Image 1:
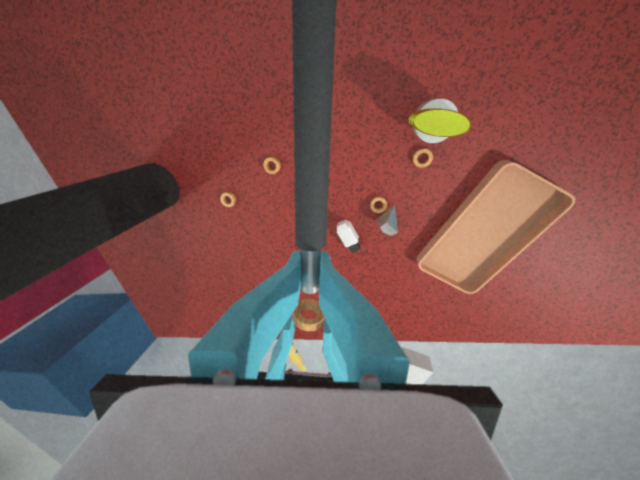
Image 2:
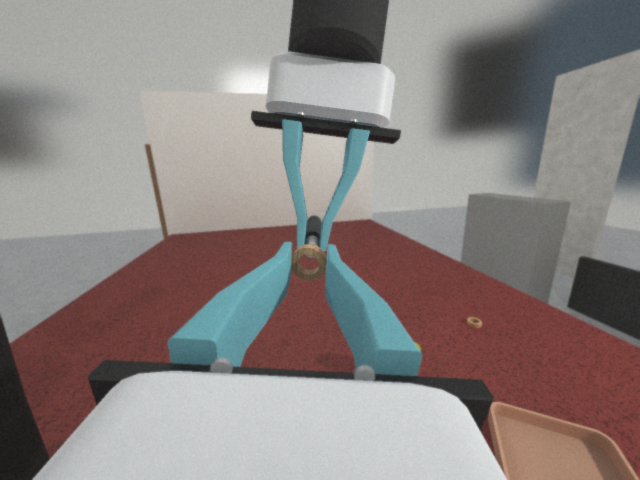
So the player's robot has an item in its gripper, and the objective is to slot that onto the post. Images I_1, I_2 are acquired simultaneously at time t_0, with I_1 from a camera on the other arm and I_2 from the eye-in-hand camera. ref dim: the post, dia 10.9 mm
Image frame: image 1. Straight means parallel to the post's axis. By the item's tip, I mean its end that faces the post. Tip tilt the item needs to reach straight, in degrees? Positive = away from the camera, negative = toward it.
+8°
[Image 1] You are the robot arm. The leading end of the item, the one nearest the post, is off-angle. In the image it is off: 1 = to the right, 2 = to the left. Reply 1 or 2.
1
